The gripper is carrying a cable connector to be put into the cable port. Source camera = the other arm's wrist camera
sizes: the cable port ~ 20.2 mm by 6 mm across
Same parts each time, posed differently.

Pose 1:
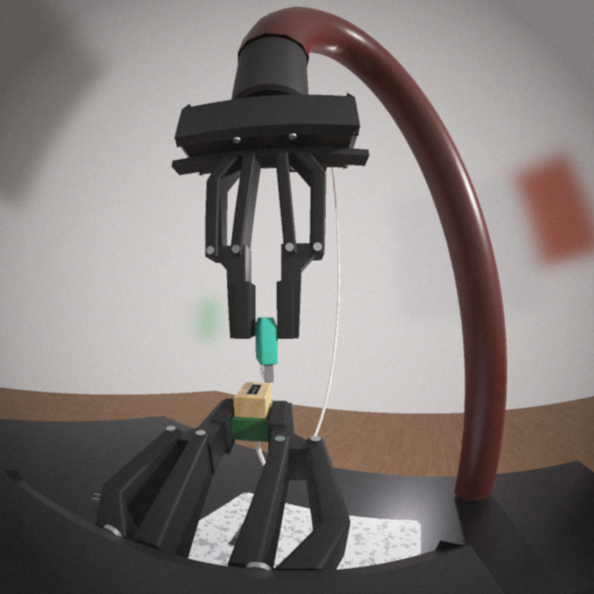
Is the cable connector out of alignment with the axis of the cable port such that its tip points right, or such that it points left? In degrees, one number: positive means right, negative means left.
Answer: 1

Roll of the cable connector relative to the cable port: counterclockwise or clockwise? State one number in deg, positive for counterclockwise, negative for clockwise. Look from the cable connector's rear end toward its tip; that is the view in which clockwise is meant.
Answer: 16

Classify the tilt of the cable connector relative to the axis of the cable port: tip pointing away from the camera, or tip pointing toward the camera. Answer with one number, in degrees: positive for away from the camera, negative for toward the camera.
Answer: 0
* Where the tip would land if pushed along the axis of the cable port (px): (267, 388)
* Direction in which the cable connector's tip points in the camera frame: [0.01, 1.00, -0.05]
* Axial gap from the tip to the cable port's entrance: 5.9 mm

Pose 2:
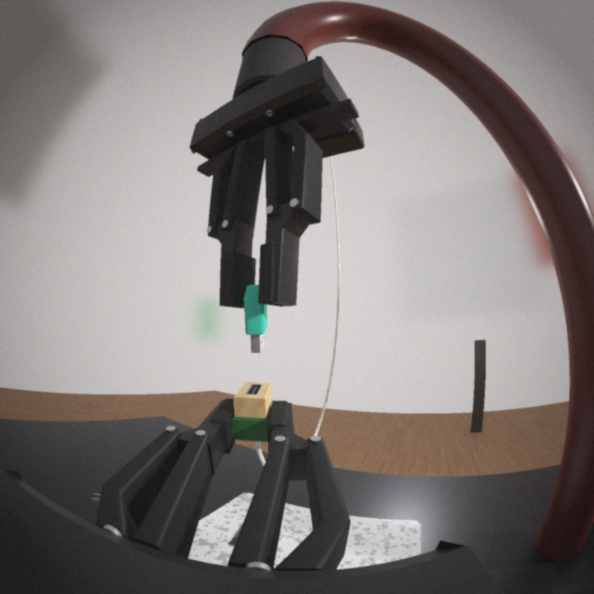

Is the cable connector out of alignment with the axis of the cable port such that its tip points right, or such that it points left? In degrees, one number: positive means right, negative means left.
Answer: 2

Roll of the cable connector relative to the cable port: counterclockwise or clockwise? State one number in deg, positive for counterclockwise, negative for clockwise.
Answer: 2

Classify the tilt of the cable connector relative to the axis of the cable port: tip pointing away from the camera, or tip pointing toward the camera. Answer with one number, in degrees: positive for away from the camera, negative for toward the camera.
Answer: 8
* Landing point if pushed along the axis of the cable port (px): (258, 388)
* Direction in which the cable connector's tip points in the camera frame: [0.01, 1.00, 0.10]
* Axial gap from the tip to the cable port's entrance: 24.1 mm

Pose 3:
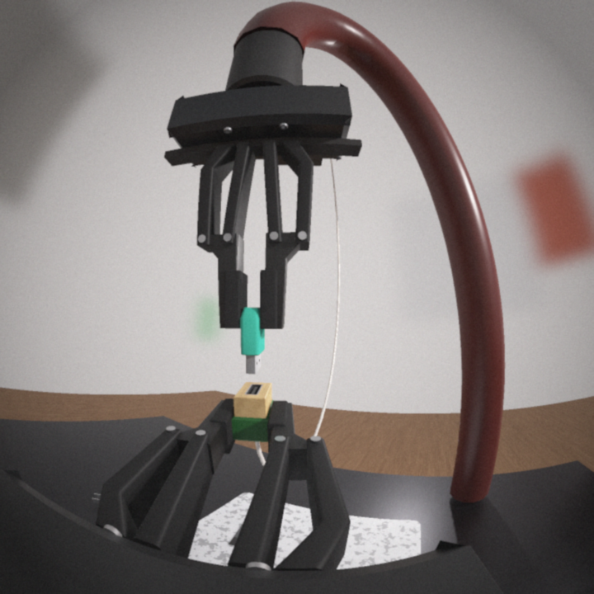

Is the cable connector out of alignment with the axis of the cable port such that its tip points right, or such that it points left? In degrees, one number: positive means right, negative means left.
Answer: 0

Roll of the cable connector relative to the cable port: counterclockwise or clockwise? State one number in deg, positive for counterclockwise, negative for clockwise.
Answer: 0

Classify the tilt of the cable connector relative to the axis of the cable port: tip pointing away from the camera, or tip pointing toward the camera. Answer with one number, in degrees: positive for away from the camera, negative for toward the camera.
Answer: 0
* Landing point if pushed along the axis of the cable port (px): (254, 389)
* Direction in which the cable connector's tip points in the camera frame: [0.00, 1.00, -0.05]
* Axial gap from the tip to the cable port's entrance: 11.5 mm

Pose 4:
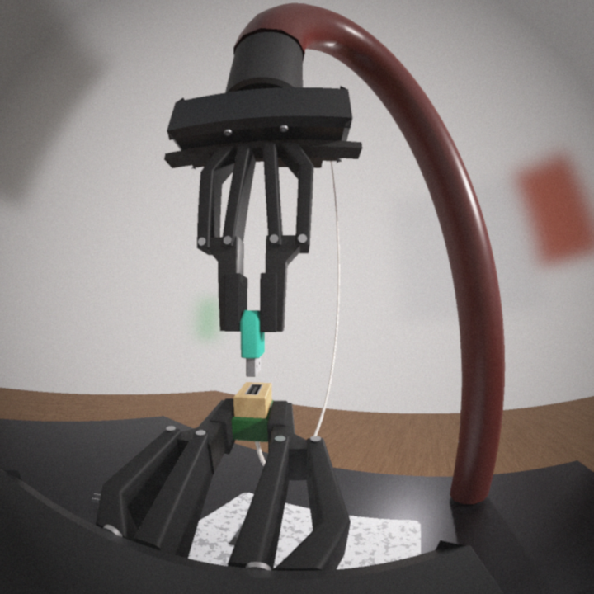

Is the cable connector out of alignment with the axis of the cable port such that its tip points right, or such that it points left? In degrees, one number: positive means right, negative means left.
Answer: 0

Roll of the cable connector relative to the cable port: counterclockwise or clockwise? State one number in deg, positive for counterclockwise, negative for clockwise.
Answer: 0

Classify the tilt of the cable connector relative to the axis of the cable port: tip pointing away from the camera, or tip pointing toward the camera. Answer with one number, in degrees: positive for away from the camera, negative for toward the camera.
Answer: 0
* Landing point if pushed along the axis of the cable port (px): (254, 389)
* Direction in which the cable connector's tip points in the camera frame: [0.00, 1.00, -0.05]
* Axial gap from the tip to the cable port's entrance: 9.8 mm

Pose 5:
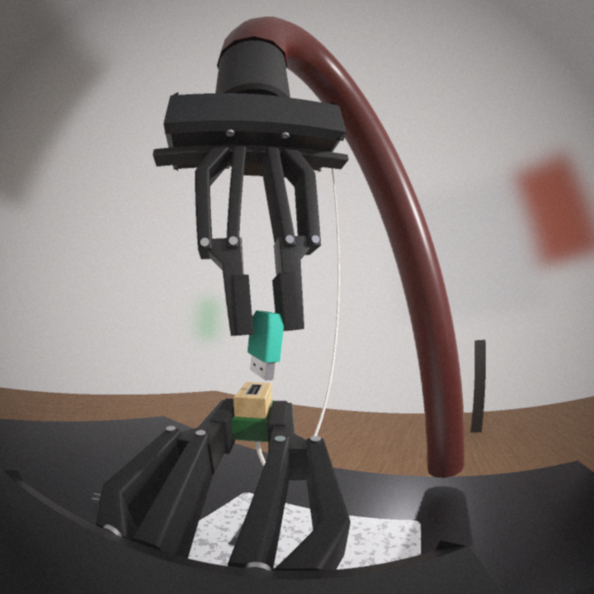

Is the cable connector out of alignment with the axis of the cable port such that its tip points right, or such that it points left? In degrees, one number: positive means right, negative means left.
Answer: -6

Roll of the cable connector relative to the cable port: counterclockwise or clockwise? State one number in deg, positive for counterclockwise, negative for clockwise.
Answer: 36

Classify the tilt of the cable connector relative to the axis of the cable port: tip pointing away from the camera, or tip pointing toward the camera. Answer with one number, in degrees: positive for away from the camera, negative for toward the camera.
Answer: 4
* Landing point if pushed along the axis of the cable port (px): (261, 390)
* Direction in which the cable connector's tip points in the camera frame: [-0.12, 0.99, 0.00]
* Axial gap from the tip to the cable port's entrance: 9.2 mm

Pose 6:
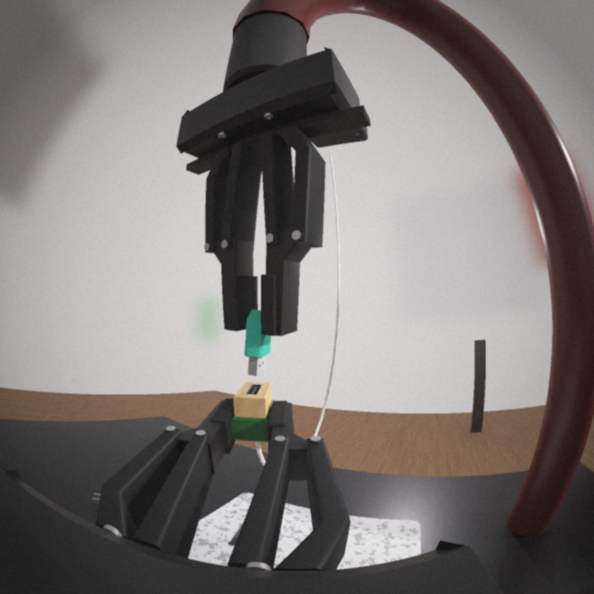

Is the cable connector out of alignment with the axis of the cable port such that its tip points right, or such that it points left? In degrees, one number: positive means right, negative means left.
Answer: -5

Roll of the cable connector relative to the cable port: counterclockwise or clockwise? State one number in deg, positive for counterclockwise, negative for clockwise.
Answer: -6
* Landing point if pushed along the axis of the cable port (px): (257, 388)
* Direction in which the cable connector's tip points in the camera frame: [-0.08, 1.00, -0.05]
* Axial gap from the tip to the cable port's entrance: 10.0 mm

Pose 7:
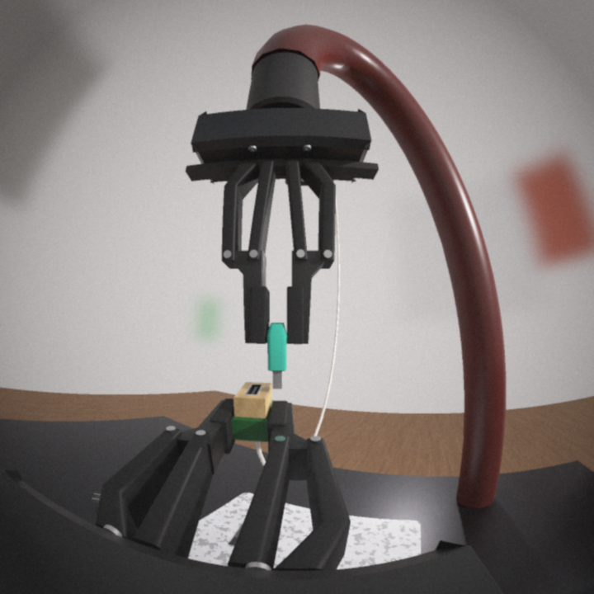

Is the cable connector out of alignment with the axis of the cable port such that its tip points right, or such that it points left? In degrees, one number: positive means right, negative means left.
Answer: 0

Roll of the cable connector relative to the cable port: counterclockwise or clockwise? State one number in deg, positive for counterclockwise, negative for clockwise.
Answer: 4

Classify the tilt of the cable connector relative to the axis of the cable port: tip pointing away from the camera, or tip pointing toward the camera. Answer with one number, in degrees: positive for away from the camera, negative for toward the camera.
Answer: 0
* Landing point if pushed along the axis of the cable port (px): (277, 388)
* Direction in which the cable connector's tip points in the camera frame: [0.00, 1.00, -0.05]
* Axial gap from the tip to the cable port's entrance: 2.6 mm

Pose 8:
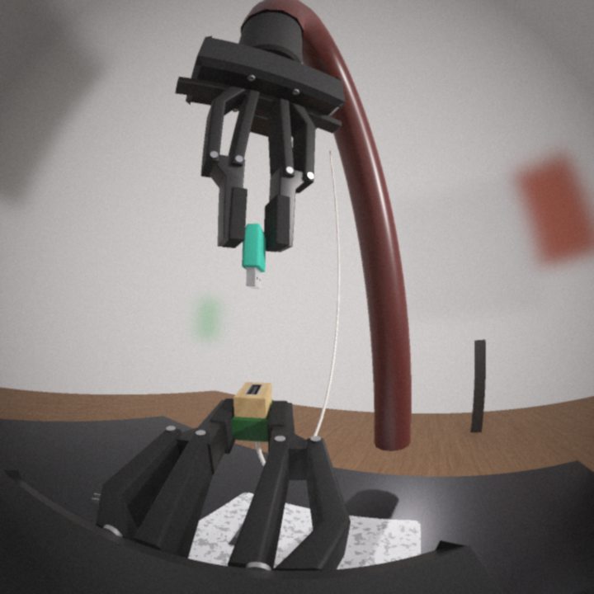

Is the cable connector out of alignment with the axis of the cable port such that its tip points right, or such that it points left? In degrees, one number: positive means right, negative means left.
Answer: 0

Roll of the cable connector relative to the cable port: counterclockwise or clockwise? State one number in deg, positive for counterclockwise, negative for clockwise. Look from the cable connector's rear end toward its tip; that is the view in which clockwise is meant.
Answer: 0

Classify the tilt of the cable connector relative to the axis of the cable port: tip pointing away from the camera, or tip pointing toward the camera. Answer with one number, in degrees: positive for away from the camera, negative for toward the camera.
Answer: 0
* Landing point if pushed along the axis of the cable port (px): (254, 387)
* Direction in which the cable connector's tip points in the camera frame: [0.00, 1.00, -0.05]
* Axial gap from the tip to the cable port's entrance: 58.9 mm
